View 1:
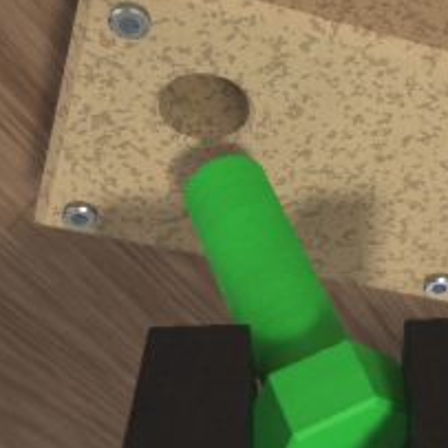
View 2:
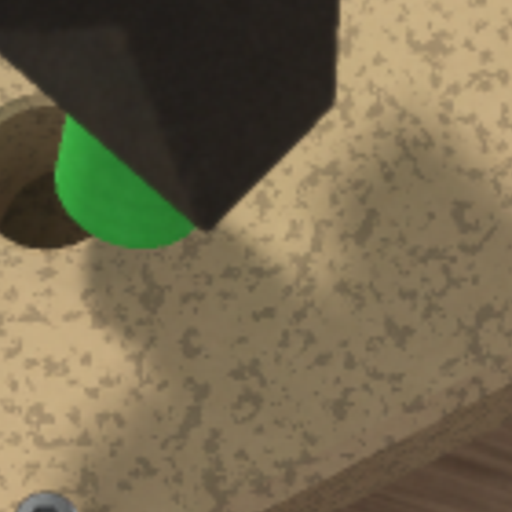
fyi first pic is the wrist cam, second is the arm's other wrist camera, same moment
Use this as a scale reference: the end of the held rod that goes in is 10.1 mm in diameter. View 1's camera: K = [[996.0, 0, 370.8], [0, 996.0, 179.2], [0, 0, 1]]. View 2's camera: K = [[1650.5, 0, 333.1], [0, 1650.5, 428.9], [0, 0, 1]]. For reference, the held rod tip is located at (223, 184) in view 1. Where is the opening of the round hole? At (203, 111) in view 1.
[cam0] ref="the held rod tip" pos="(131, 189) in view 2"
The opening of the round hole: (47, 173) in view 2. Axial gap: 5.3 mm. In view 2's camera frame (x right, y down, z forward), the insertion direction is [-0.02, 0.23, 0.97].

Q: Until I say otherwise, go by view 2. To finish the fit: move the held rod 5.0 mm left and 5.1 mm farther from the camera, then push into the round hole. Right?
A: Not yet. Tilt the held rod's tail end 18° left and 11° closer to the camera, pivoting on its tip. Then make that move, and guide it straight in.
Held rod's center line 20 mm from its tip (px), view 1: (282, 312)
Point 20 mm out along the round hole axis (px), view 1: (191, 244)
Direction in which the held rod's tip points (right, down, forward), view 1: [-0.41, -0.67, 0.62]
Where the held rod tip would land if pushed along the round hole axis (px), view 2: (139, 217)
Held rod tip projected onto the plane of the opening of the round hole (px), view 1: (225, 152)
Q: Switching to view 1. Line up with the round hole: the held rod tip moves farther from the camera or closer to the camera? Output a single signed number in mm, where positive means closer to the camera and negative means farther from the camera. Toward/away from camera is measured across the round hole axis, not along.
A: +6.5
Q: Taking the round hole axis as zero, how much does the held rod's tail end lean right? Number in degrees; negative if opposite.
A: +21
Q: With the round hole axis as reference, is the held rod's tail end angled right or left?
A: Right
